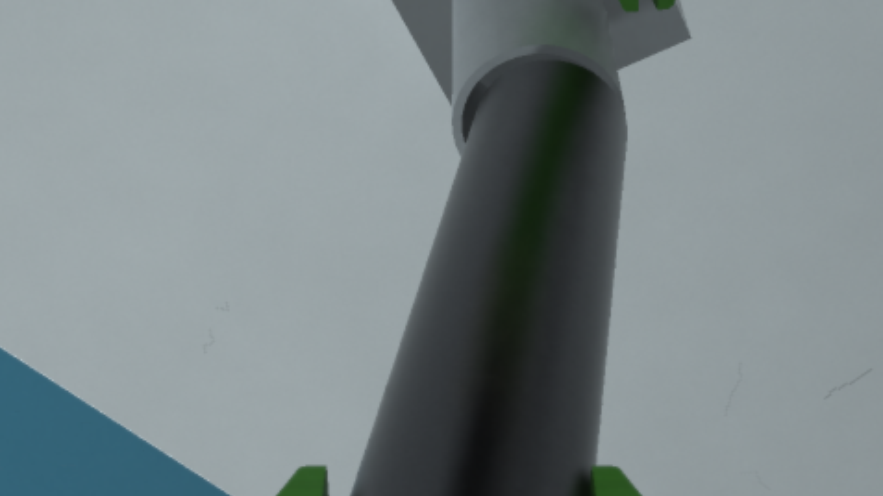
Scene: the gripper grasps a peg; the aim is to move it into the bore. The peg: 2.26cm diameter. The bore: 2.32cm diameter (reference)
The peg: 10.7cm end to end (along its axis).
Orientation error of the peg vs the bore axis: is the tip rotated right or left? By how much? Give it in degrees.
right, 7°

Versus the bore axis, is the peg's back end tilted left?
yes

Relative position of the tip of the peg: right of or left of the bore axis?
right

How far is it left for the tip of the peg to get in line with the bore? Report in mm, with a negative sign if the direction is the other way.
1.6

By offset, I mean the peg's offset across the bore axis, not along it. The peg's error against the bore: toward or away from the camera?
Toward

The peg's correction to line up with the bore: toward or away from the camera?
Away

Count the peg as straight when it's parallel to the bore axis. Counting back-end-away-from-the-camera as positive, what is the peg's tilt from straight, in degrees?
-6 degrees
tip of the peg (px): x=550, y=132
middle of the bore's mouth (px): x=538, y=123
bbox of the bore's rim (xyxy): [461, 53, 615, 189]
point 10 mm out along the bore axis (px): x=541, y=157
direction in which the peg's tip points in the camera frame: [0.14, -0.50, 0.85]
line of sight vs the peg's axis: 24°
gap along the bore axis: 4.6 mm
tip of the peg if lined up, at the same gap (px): x=540, y=139
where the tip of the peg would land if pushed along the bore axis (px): x=548, y=116
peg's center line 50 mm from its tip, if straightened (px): x=572, y=341
